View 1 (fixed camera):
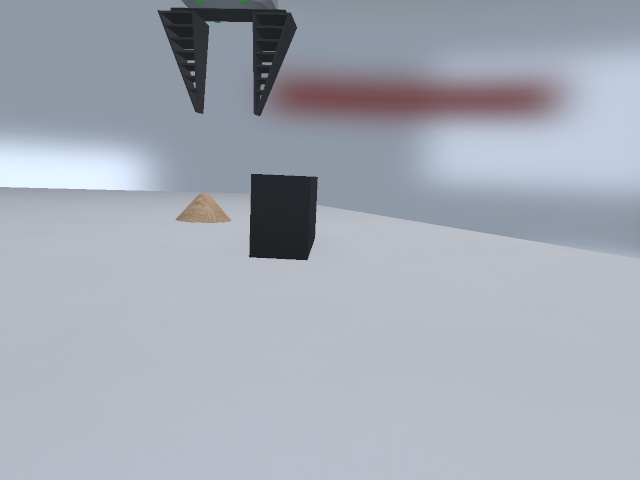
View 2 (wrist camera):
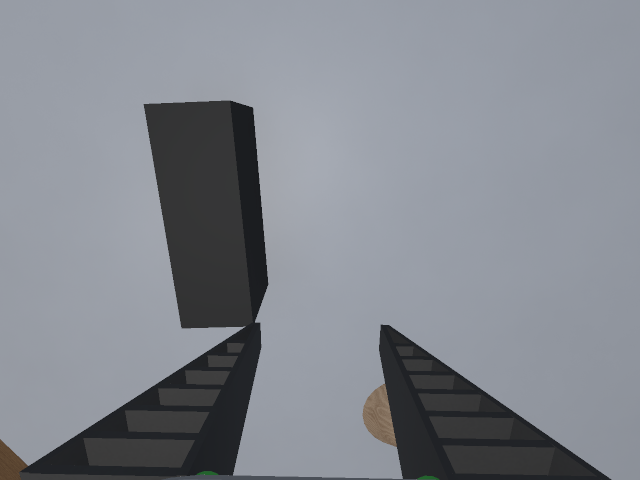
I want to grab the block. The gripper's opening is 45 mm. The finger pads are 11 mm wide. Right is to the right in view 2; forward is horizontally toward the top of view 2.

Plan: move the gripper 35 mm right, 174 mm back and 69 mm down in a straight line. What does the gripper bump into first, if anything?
Nothing
